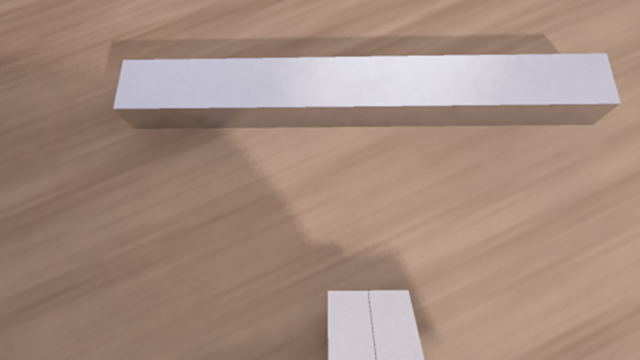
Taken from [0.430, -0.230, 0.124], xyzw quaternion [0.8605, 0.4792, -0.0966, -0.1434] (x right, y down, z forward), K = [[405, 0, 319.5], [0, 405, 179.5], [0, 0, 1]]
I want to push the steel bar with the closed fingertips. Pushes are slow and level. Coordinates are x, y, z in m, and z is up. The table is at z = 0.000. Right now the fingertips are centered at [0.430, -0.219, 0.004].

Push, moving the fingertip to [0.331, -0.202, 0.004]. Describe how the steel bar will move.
It slides, and turns clockwise by about 25° (seen from above).

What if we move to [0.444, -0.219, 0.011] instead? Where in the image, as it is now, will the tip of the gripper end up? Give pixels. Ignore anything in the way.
[397, 351]

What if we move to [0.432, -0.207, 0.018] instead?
[415, 283]
